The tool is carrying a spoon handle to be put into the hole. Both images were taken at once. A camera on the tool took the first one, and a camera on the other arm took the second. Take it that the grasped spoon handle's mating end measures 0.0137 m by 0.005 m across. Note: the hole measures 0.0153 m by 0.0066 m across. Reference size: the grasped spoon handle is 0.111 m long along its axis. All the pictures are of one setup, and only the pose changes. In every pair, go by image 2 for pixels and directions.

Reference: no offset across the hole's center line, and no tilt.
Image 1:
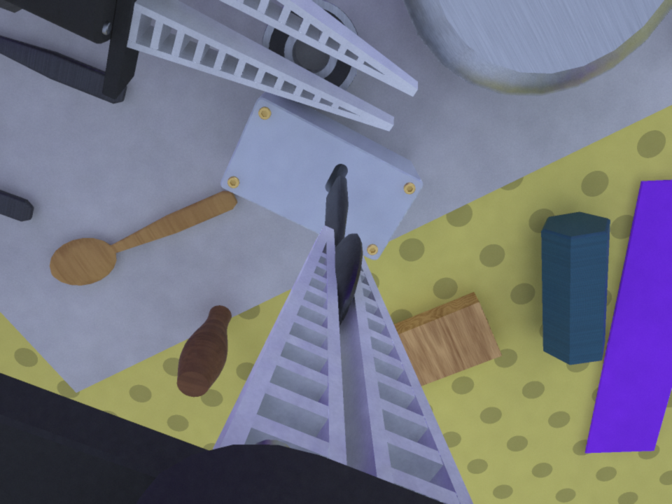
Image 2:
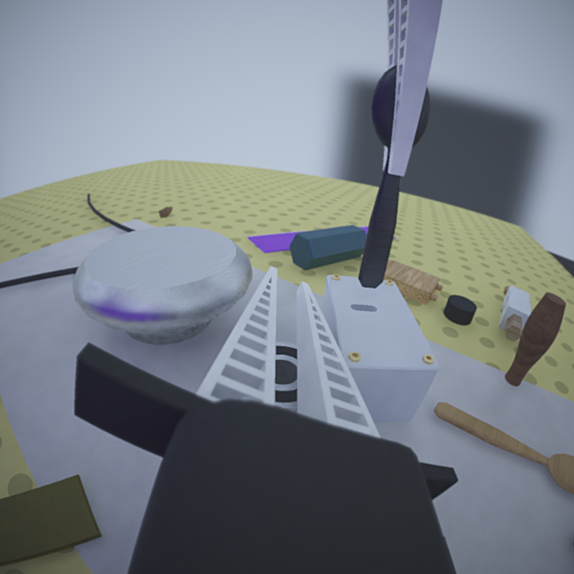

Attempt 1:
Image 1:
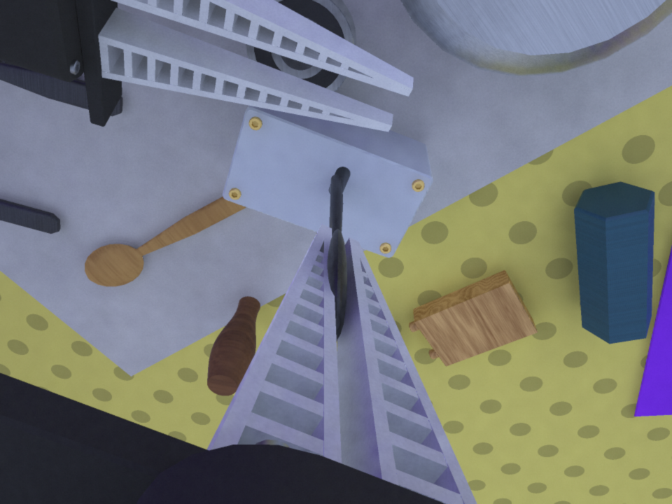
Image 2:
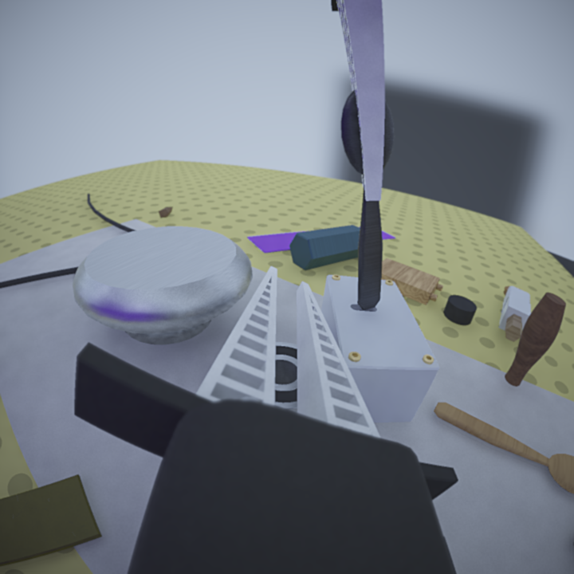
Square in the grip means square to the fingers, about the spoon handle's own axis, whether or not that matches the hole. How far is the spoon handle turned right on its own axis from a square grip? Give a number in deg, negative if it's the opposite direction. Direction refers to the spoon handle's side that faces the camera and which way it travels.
25

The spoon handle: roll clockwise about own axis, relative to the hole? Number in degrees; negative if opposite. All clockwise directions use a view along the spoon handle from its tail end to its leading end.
-19

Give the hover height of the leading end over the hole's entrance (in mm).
1 mm
